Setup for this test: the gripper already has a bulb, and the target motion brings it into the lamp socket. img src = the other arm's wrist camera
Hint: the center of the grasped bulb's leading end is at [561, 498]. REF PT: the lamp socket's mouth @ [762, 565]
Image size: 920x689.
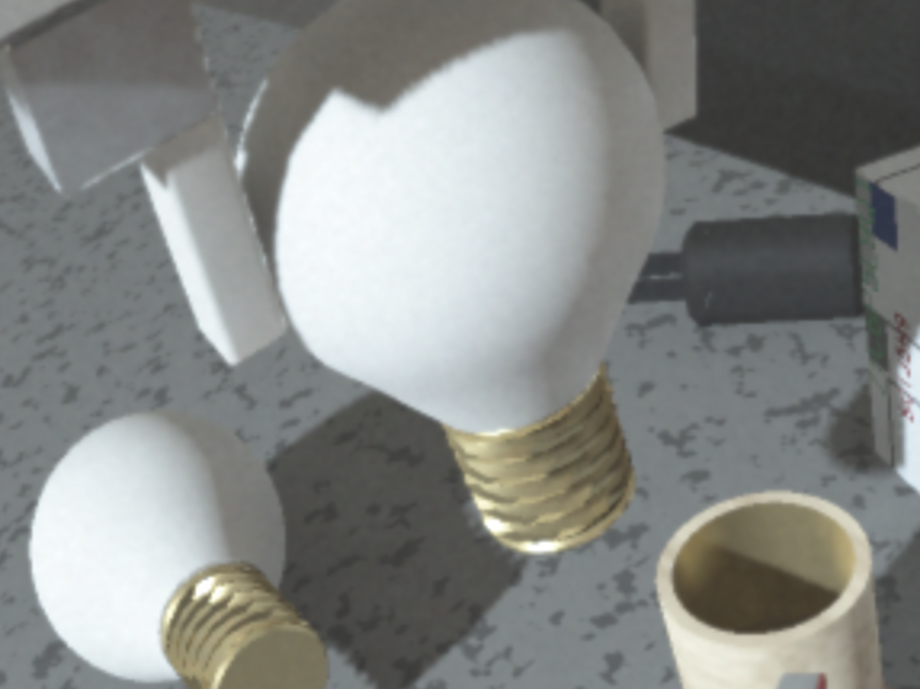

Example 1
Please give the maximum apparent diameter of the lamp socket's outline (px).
185 px
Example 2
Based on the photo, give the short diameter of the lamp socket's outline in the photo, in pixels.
130 px
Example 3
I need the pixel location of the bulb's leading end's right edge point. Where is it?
[631, 477]
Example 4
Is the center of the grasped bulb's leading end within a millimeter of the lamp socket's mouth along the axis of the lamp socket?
yes
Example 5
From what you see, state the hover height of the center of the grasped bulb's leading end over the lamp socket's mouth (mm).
1 mm
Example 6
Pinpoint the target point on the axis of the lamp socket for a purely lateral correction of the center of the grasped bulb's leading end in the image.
[762, 561]
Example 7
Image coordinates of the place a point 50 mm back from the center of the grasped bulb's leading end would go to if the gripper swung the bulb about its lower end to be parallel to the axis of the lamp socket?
[484, 229]
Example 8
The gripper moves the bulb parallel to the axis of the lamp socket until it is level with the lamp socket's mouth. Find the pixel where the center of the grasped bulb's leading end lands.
[562, 502]
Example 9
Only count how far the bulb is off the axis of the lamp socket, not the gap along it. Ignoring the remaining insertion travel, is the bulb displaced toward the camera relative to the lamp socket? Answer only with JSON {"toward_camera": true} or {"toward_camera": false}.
{"toward_camera": false}
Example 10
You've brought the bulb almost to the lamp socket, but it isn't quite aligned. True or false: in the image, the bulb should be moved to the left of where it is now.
False
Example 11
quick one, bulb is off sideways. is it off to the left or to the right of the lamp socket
to the left
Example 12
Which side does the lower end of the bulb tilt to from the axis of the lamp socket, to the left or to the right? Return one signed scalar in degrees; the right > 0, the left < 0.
3
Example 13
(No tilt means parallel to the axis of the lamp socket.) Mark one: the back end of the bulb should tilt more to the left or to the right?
right
